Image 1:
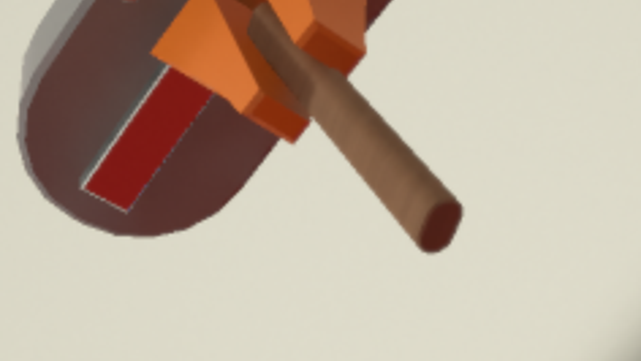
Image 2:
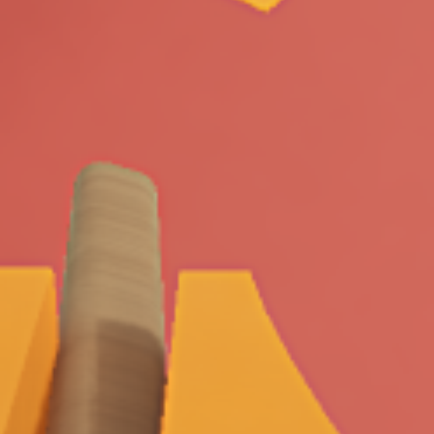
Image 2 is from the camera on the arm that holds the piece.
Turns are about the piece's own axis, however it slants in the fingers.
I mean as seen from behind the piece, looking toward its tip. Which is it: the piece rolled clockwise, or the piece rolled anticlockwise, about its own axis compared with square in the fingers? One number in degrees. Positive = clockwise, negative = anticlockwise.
18
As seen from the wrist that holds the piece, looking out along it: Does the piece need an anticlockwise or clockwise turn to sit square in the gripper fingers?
Anticlockwise
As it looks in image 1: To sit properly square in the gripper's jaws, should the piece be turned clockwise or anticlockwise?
Clockwise
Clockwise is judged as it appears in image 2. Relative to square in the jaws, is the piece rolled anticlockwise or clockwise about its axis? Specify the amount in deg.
Clockwise, 18°
